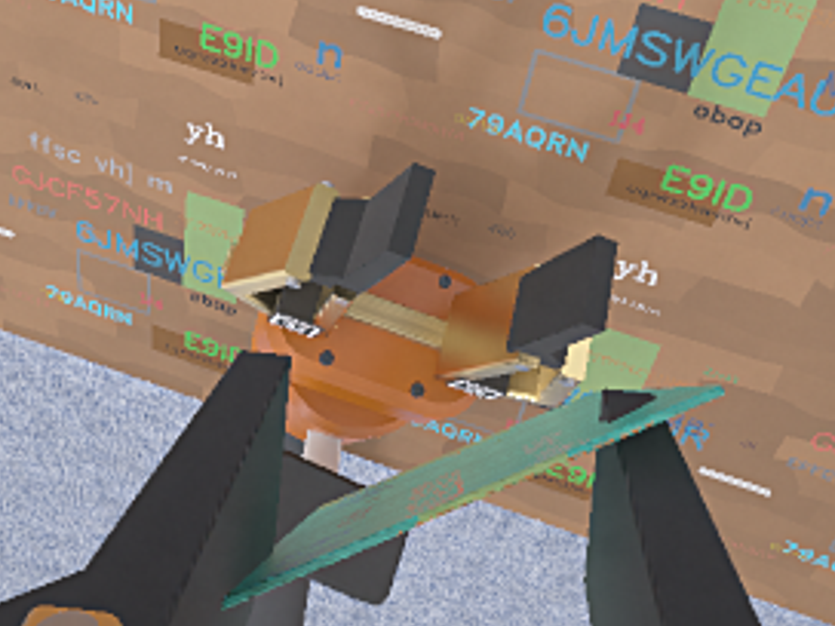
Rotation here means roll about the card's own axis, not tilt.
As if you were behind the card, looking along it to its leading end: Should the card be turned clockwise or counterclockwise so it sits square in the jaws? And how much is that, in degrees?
Clockwise, 25 deg

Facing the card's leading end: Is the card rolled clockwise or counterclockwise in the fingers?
Clockwise

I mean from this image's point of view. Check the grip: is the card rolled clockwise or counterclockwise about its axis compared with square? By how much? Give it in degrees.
Counterclockwise, 25 deg

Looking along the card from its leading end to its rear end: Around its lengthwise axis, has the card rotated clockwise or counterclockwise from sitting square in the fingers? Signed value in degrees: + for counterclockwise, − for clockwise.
-25
